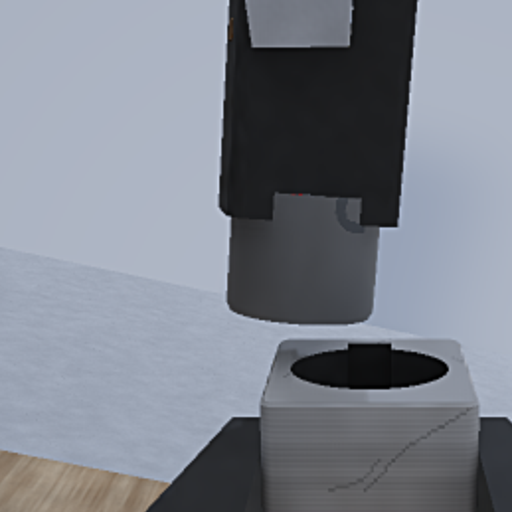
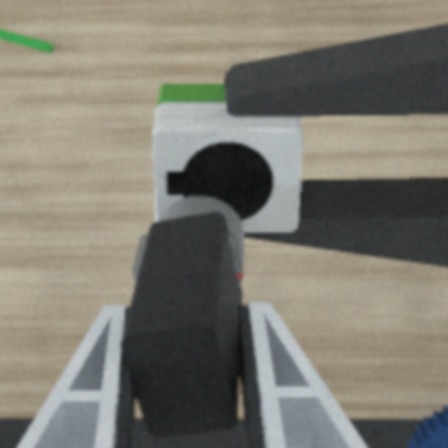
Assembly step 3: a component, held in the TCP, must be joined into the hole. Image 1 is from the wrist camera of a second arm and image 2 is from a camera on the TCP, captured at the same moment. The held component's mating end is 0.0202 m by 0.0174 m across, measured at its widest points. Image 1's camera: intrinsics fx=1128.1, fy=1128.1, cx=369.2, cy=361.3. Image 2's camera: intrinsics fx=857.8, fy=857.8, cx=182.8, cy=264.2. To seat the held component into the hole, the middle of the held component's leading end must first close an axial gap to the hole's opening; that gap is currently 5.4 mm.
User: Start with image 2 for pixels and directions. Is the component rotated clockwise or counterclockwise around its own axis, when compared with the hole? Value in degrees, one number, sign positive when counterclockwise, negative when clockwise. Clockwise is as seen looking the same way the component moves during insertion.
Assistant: 12.2
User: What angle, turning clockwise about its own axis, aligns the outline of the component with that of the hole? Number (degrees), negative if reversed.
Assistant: 12.2
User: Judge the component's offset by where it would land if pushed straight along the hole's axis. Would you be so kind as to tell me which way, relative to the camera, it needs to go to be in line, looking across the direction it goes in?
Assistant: Toward the camera
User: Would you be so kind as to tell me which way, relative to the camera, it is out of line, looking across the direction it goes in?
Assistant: Away from the camera
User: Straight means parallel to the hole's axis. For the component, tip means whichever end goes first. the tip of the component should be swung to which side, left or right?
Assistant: left
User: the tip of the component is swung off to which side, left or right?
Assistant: right
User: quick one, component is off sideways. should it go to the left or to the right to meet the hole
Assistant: to the right
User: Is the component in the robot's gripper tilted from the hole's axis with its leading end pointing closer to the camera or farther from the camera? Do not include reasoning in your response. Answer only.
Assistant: farther
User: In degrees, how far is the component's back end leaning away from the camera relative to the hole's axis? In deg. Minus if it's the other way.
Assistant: -4.6
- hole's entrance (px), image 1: [369, 367]
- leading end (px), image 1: [299, 311]
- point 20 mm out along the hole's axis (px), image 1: [369, 193]
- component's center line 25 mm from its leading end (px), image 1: [314, 95]
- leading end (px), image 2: [200, 234]
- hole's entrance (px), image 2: [227, 183]
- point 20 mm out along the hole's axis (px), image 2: [227, 239]
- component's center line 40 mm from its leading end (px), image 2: [184, 354]
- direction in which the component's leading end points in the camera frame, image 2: [0.08, -0.50, 0.86]
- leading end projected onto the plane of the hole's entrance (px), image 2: [200, 219]
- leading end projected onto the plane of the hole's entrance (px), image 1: [300, 356]
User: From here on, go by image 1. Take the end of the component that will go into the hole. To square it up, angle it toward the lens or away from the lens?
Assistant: Away from the lens
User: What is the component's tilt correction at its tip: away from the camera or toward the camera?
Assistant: The tip needs 2.4° away from the camera.
